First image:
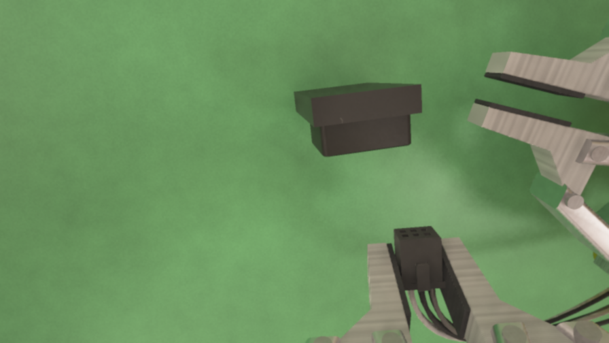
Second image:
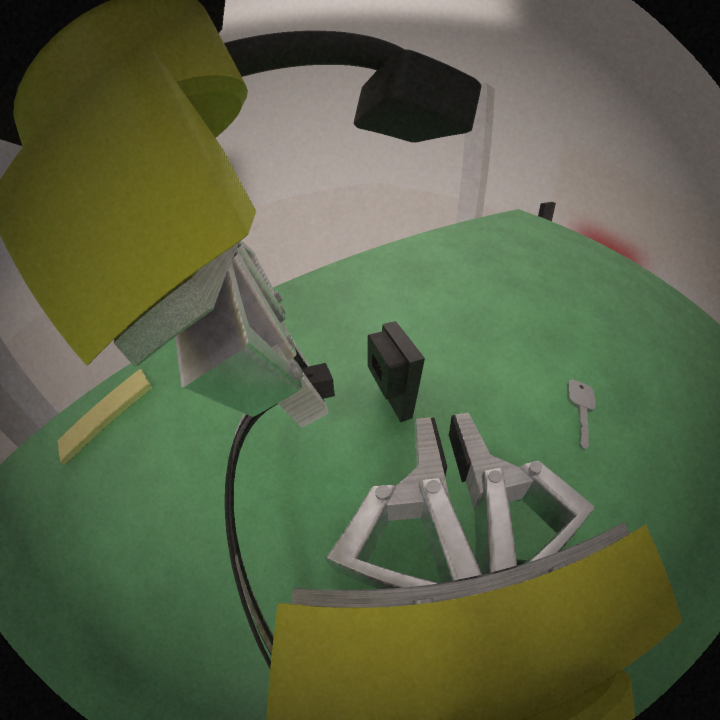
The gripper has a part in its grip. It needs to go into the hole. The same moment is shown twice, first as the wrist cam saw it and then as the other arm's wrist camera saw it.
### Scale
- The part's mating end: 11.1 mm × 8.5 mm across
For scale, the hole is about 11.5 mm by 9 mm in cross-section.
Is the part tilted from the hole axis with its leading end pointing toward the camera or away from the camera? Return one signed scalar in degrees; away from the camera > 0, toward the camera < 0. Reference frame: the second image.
+1

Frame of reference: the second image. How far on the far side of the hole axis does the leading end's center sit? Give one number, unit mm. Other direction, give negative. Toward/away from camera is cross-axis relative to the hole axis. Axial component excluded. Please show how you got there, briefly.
The second image: leading end at (330, 379), hole at (376, 367)
The first image: leading end at (416, 232), hole at (357, 144)
Let g be the gap along the axis, d the offset away from the second image's camera, and s the offset downward in the second image
s ≈ -0.5 mm
In the second image it looks 18.5 mm out along the axis: 0.96 g + 0.29 d = 18.5
In the first image it looks 14.4 mm across the axis (right is positive): -0.84 d + 0.55 s = 14.4
Solving: g = 24.5 mm, d = -17.5 mm
Answer: -17.5

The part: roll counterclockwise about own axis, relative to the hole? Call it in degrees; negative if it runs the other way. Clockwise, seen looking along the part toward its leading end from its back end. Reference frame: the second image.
+9

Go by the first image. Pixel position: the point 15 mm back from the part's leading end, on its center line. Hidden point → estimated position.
(418, 280)

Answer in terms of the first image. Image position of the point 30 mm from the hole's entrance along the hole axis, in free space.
(364, 236)

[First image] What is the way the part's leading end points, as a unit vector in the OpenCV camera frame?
[-0.10, -0.97, -0.21]

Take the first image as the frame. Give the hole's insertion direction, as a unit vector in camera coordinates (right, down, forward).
[-0.11, -0.96, -0.26]

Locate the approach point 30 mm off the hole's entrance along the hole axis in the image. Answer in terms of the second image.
(314, 384)

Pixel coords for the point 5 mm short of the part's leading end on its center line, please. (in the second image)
(318, 381)

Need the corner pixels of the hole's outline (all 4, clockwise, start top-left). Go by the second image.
(372, 352), (382, 368), (381, 382), (372, 365)

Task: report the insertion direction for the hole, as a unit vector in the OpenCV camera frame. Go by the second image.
[0.94, -0.26, 0.24]

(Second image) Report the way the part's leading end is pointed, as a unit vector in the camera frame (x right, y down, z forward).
[0.94, -0.21, 0.26]

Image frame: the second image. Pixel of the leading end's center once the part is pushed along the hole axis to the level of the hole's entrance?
(388, 362)

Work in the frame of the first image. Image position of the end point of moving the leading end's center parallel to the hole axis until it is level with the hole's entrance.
(413, 147)

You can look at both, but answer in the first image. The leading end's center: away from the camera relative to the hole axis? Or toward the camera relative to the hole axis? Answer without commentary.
Toward

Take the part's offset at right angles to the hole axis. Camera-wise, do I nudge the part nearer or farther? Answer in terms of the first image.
farther

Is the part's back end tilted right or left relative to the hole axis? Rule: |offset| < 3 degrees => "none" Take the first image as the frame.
none
